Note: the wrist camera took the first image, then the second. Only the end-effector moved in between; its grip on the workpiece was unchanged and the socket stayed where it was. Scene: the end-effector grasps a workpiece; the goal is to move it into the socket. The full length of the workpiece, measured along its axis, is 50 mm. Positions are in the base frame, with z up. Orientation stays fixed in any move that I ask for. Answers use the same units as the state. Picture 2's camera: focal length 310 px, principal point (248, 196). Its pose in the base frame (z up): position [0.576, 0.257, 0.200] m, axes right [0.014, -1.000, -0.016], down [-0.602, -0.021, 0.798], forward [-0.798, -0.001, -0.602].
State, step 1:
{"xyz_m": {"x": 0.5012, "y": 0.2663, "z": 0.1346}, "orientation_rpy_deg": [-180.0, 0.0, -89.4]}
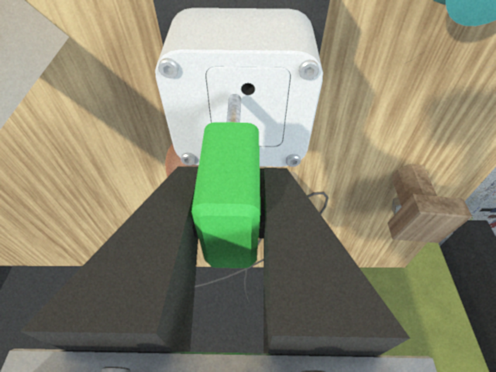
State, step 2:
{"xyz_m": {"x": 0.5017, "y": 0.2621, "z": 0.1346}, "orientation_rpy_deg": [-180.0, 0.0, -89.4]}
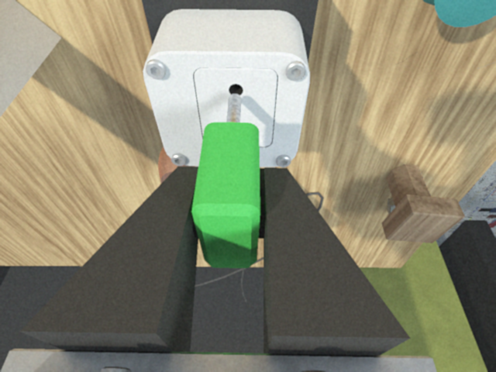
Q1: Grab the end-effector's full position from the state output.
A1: {"x": 0.5017, "y": 0.2621, "z": 0.1346}
